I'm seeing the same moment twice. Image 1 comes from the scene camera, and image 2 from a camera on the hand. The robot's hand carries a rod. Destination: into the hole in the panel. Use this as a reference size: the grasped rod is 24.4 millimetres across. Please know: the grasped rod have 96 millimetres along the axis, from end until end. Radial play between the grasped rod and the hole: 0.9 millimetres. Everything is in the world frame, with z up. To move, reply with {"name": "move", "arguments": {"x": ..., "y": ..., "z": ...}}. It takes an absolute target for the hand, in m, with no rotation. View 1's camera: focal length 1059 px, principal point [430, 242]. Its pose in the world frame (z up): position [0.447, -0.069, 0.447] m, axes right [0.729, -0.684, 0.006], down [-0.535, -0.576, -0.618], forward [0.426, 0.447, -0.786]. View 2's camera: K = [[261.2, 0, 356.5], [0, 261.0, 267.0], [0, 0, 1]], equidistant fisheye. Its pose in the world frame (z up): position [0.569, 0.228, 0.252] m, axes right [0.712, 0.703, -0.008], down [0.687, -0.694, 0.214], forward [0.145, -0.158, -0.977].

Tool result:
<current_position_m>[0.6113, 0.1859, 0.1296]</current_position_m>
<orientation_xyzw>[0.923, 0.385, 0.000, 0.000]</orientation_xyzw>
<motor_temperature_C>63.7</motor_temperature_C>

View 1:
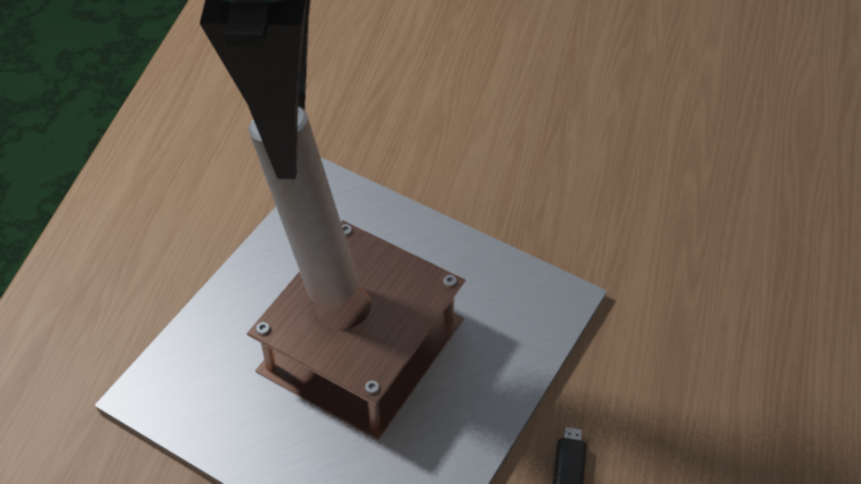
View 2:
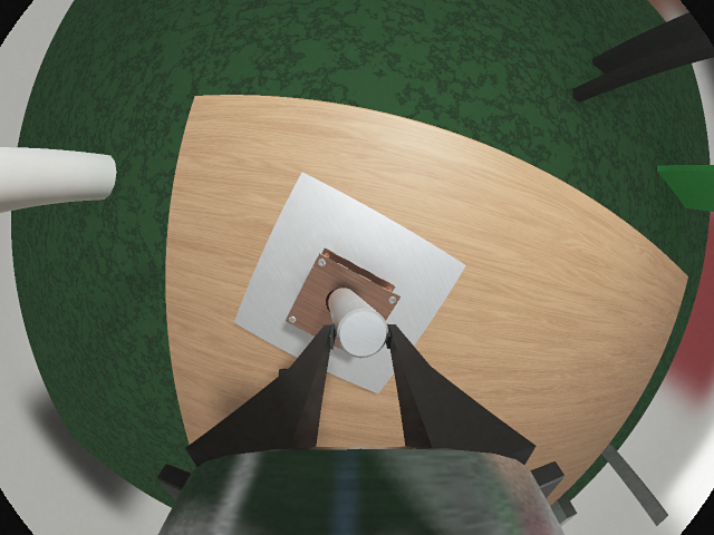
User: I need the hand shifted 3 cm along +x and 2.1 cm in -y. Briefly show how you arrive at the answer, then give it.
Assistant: Now at [0.6113, 0.1859, 0.1296]
Move by [0.0300, -0.0210, 0.0000]
x: 0.6113 + 0.0300 = 0.6413
y: 0.1859 - 0.0210 = 0.1649
z: 0.1296 + 0.0000 = 0.1296
Final answer: {"name": "move", "arguments": {"x": 0.6413, "y": 0.1649, "z": 0.1296}}
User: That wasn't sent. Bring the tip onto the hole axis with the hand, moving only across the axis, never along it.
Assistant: {"name": "move", "arguments": {"x": 0.6121, "y": 0.1811, "z": 0.1296}}
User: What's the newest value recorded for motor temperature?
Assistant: 63.7 C
